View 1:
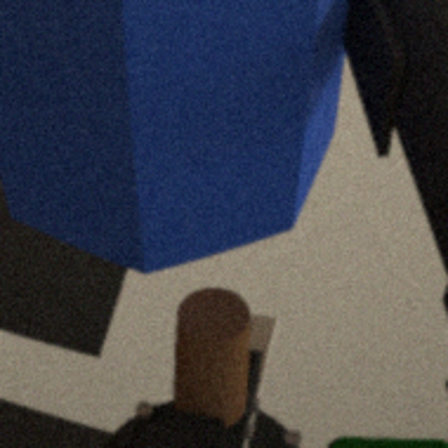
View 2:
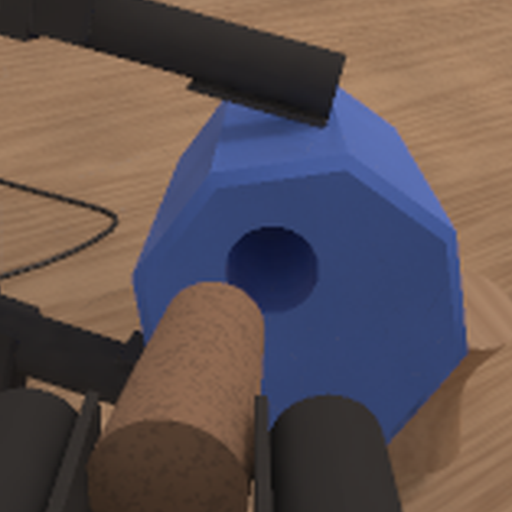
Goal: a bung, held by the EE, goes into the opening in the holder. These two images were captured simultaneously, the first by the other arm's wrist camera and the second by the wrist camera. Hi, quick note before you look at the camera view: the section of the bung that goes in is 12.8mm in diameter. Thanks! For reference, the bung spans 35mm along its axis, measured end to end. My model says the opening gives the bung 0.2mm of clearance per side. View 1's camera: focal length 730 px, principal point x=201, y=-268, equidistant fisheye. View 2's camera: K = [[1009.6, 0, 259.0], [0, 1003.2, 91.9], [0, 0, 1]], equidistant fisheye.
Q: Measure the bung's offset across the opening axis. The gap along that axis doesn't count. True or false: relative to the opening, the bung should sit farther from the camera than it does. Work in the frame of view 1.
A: True
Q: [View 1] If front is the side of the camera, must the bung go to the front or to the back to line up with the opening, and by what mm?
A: To the back, 7.0 mm.
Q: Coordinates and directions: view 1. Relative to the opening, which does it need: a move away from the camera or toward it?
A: away
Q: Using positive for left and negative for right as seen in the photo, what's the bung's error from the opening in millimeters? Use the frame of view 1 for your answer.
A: -1.4 mm
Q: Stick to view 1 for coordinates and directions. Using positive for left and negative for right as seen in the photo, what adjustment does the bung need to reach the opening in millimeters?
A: +1.4 mm
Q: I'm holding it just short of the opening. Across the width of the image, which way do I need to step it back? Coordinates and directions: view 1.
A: To the left.
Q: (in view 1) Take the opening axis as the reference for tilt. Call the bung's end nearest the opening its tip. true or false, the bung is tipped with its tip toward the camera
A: false
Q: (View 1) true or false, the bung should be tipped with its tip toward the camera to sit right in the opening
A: true
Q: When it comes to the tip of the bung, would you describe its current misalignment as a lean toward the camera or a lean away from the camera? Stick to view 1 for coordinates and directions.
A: Away
